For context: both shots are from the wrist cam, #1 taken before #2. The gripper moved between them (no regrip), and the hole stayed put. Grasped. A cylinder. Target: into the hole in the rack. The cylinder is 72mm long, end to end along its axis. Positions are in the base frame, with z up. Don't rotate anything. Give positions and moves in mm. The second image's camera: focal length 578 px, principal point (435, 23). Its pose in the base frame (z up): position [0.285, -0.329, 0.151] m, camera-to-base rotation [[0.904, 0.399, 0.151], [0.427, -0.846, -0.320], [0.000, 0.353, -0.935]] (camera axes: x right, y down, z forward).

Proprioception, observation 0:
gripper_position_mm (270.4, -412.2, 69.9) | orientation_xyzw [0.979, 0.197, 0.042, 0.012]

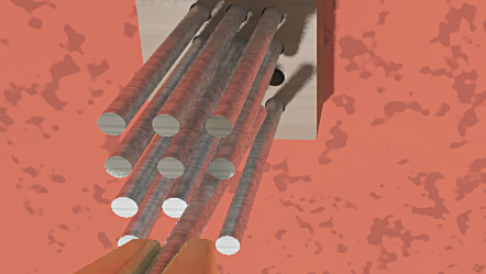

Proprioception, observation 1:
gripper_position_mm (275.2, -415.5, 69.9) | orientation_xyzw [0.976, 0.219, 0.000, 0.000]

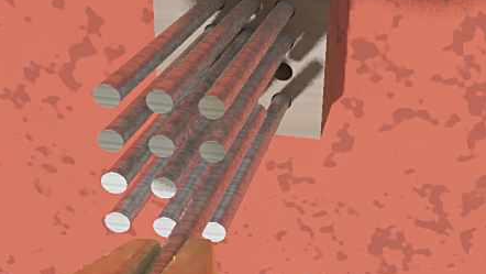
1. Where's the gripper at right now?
(275.2, -415.5, 69.9)
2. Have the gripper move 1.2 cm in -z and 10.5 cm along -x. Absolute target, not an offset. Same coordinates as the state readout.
(170.2, -415.5, 57.9)
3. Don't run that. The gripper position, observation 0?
(270.4, -412.2, 69.9)
